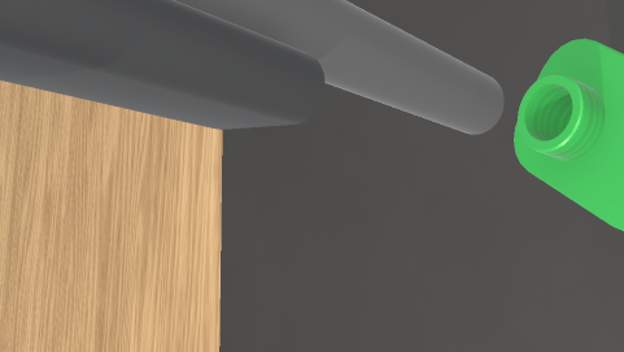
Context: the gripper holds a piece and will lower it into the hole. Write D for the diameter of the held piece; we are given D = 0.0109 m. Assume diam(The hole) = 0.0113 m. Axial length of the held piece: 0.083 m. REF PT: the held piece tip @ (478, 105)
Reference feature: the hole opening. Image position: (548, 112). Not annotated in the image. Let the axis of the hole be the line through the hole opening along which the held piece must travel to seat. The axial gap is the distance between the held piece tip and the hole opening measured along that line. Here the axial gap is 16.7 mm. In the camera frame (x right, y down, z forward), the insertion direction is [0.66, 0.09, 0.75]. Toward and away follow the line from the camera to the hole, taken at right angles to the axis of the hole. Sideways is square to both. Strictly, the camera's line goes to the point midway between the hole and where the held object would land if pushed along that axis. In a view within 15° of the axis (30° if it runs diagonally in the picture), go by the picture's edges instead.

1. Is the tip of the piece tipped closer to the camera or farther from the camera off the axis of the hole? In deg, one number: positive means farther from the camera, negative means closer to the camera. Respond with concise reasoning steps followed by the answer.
If it were straight, the piece would be seen about 44° from end-on
It's seen about 28° from end-on
Its tail end leans 44 - 28 = 16° closer to the camera, so its tip points farther from the camera
So: 16
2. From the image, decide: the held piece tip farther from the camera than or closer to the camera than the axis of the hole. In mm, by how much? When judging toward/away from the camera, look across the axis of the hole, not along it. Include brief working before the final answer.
Tip at (478, 105), hole at (548, 112)
Gap along the axis ≈ 16.7 mm
Pushed straight in, it lands at (533, 126)
Its miss has a component of 8.6 px farther from the camera
Scale that way ≈ 3.98 px/mm
Offset = 8.6 / 3.98 = 2.2 mm
So: 2.2 mm farther
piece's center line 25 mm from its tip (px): (406, 73)
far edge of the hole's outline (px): (527, 104)
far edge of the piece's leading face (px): (457, 96)
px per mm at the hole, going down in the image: 5.3
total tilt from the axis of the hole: 15°
